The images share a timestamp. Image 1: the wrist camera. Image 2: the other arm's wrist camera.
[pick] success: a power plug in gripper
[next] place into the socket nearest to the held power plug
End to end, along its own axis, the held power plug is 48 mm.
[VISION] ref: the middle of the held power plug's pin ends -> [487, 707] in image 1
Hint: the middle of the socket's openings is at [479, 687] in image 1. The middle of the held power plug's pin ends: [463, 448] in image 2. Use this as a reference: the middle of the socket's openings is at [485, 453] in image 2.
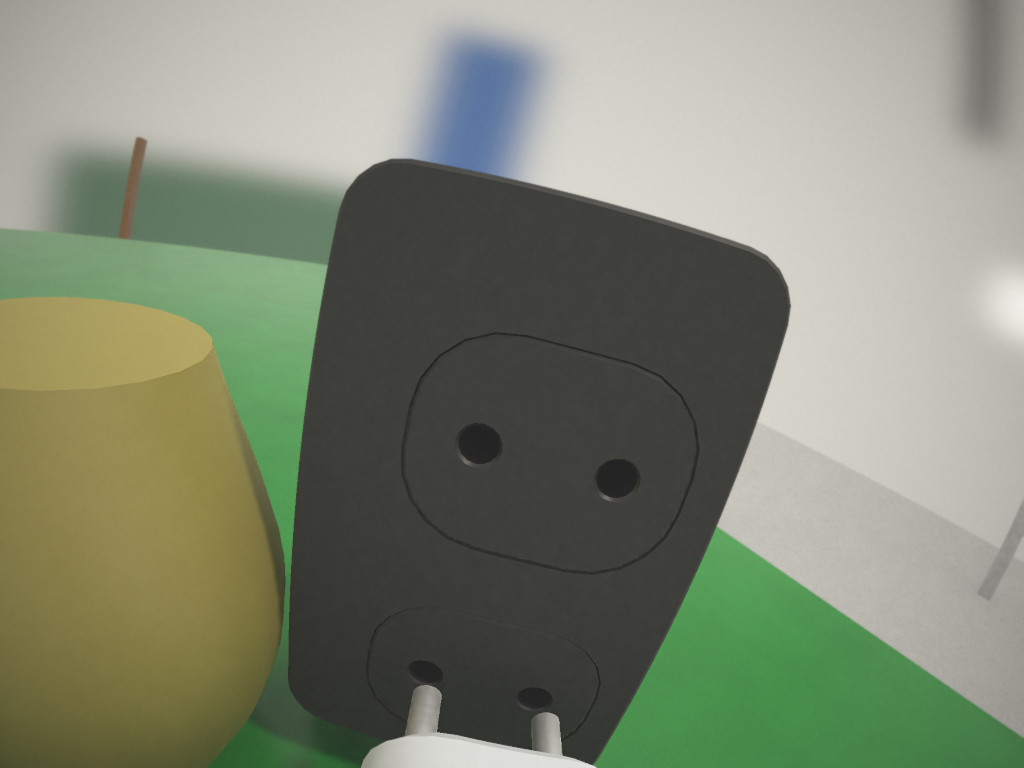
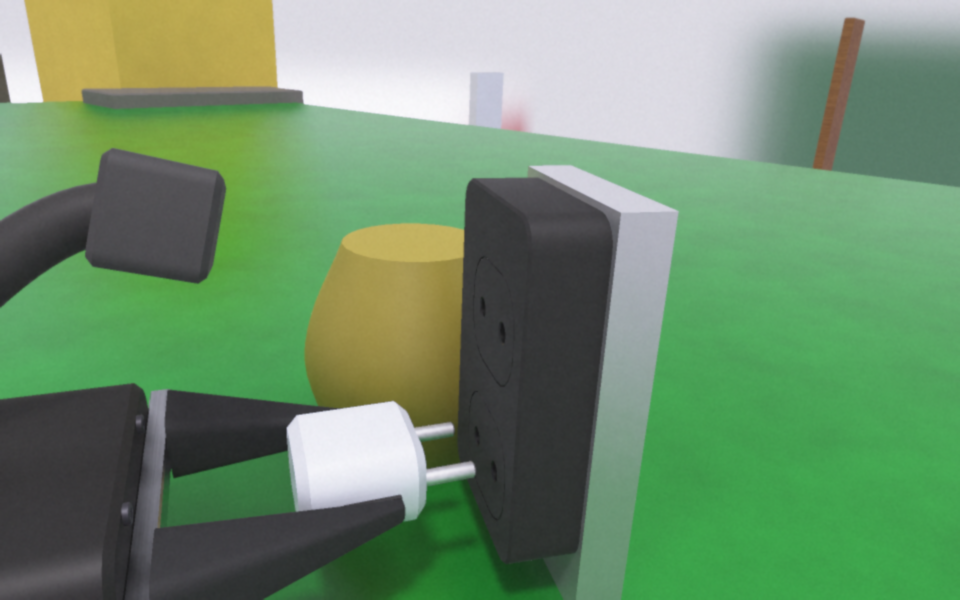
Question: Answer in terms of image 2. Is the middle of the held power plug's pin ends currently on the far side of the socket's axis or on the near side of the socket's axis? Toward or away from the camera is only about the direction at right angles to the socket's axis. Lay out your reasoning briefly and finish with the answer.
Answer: Image 2: leading end at [463, 448], socket at [485, 453]
Image 1: leading end at [487, 707], socket at [479, 687]
Let g be the gap along the axis, d the offset away from image 2's camera, and s the offset downward in image 2
s ≈ -2.1 mm
In image 2 it looks 6.3 mm out along the axis: 0.97 g + 0.25 d = 6.3
In image 1 it looks 1.7 mm across the axis (right is positive): -0.87 d + 0.49 s = 1.7
Solving: g = 7.3 mm, d = -3.1 mm
So: near side

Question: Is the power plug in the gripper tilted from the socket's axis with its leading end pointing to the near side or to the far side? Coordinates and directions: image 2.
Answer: far side

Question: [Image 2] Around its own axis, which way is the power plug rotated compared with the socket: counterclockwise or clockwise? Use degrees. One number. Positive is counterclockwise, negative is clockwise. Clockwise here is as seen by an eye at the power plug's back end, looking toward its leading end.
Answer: -5

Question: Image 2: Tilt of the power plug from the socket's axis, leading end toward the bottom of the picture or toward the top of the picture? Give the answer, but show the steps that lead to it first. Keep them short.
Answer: Leading end at [463, 448]
30 mm back along its center line: [360, 466]
If it were straight, that would be at [359, 460]
The difference has a component of 6.2 px toward the bottom of the picture
At about 3.66 px/mm, that's 6.2 / 3.66 = 1.7 mm
Its back end leans asin(1.7 / 30) = 3° that way, so its leading end points toward the top of the picture
So: up
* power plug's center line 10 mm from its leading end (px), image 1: [485, 756]
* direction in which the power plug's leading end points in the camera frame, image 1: [0.00, -0.26, 0.97]
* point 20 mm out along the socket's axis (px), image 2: [419, 460]
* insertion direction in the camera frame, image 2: [0.97, -0.06, 0.25]
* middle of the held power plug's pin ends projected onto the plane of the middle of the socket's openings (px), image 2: [486, 445]
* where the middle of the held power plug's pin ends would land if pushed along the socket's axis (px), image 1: [492, 676]

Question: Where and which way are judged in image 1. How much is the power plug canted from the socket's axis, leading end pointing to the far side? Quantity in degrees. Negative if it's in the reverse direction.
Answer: -1
